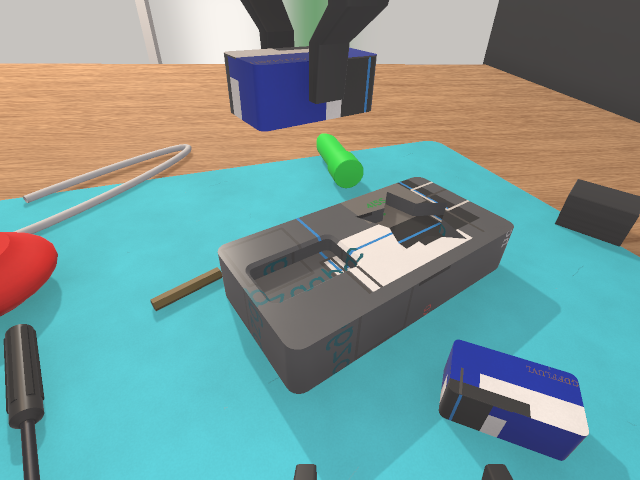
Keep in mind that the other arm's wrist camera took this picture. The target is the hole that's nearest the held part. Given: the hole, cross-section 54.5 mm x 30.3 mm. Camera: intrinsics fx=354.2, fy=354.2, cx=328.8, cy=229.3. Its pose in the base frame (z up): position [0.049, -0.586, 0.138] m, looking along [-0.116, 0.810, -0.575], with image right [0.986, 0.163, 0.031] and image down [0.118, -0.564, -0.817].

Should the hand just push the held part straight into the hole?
Yes. It's lined up and straight, so slide it straight in.
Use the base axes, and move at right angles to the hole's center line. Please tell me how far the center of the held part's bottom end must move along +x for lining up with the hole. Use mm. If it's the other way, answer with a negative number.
0.0
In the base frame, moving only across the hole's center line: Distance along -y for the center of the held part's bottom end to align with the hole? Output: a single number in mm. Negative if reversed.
+0.5
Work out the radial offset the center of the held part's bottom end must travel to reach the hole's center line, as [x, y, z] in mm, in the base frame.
[0.0, -0.5, 0.0]
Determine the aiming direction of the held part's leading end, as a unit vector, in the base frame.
[-0.01, 0.00, -1.00]
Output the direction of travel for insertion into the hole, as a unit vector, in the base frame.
[0.00, 0.00, -1.00]
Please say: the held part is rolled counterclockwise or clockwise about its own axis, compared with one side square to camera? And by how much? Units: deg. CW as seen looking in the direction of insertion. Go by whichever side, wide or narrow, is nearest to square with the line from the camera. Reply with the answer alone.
33 degrees counterclockwise
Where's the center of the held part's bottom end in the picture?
(303, 110)
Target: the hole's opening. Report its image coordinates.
(304, 264)
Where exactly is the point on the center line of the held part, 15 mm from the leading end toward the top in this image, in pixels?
(303, 71)
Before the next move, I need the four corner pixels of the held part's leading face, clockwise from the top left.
(228, 111), (333, 94), (374, 110), (261, 132)
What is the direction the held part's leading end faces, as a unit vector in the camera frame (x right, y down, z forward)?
[-0.04, 0.82, 0.57]
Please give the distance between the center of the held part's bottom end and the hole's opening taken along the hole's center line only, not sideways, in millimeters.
82.9
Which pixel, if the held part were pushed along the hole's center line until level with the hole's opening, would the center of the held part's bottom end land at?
(305, 264)
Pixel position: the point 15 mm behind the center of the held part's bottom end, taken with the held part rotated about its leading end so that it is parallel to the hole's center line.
(302, 71)
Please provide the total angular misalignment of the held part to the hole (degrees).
0
